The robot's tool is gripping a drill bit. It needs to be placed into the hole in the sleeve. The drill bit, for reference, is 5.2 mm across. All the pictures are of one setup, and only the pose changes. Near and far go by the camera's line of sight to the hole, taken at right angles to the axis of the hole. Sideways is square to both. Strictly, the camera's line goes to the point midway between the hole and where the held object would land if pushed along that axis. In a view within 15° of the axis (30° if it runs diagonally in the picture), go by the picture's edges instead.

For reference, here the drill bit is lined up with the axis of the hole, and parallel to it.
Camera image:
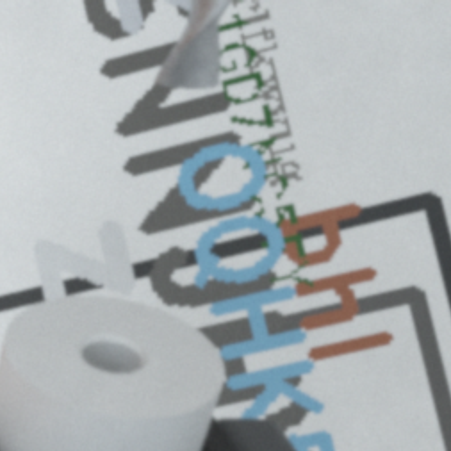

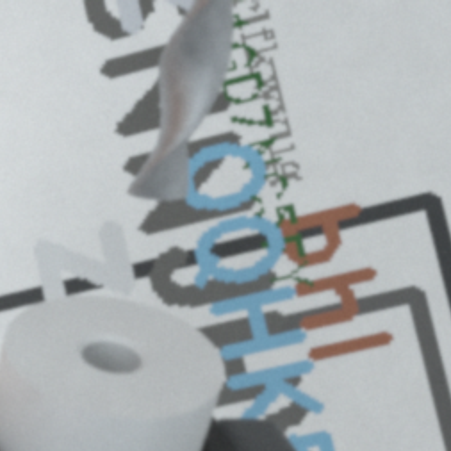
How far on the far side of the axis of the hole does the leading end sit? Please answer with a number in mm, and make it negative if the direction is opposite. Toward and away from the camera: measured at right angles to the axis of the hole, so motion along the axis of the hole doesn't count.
-1.7

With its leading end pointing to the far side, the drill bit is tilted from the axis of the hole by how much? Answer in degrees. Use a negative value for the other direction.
+3
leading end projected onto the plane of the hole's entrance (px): (110, 363)
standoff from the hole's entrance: 17.8 mm

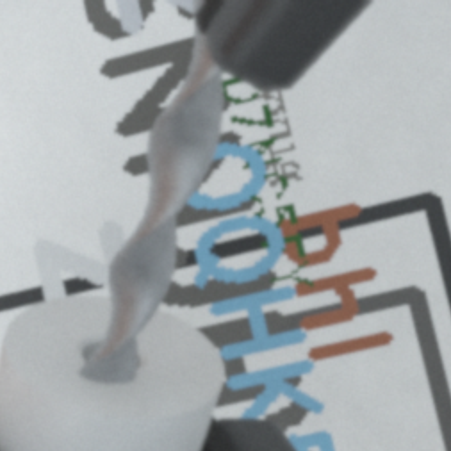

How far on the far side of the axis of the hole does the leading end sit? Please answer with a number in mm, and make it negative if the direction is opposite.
-4.5

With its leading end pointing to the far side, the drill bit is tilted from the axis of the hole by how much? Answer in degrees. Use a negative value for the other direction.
+7
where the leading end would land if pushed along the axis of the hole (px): (105, 379)
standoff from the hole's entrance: 0.6 mm

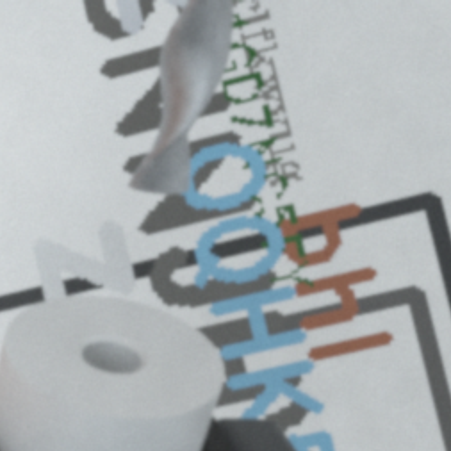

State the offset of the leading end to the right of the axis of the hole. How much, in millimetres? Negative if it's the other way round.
0.0

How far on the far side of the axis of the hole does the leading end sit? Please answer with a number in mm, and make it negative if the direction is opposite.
+0.1

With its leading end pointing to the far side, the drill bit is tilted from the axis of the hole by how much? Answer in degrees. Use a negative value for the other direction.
0
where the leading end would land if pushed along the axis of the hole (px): (113, 353)
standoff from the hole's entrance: 17.4 mm

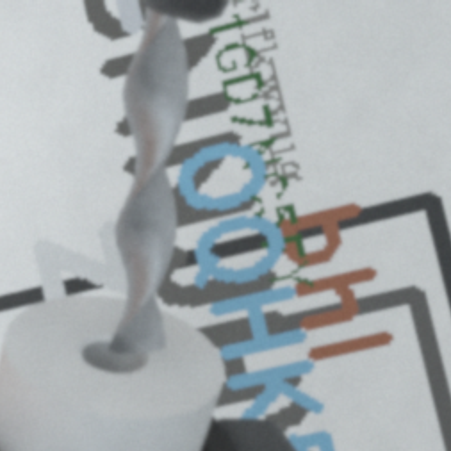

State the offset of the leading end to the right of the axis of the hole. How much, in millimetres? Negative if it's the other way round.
+1.9

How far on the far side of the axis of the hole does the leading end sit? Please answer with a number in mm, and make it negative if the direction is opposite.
+1.1
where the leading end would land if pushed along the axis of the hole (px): (135, 352)
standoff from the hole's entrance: 0.6 mm

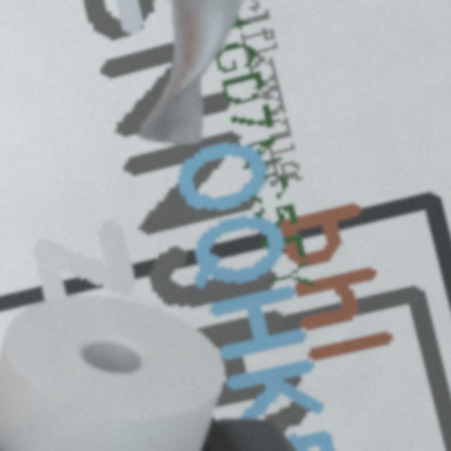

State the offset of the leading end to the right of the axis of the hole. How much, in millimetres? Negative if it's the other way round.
-0.1

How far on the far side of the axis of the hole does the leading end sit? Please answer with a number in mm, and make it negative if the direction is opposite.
-2.0

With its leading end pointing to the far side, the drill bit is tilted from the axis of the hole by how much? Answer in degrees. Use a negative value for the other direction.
0
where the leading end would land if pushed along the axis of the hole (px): (108, 364)
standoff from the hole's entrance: 23.0 mm

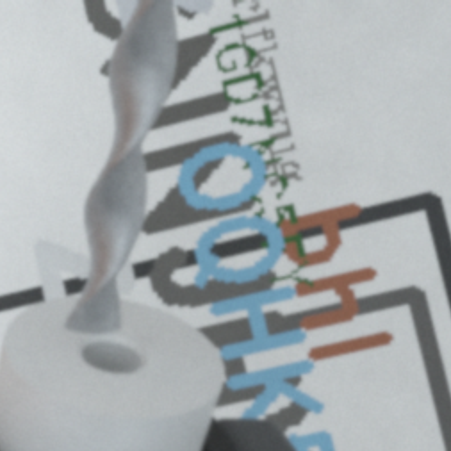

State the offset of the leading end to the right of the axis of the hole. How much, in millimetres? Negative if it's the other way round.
-2.4

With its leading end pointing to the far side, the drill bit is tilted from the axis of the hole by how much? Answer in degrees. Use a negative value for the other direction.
0
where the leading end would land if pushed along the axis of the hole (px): (85, 351)
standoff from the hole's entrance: 2.8 mm

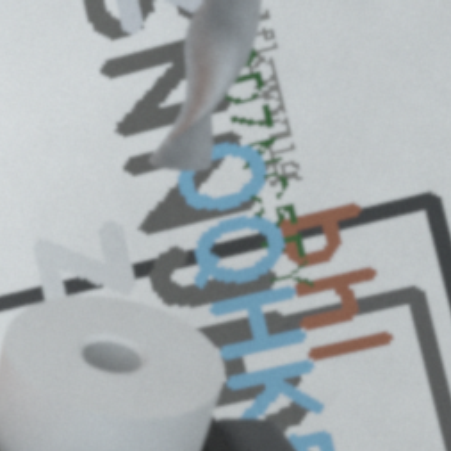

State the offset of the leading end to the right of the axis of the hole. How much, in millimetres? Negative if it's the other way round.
+1.2

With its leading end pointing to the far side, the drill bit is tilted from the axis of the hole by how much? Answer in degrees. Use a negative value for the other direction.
+6
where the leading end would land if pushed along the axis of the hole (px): (126, 354)
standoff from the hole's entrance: 19.8 mm
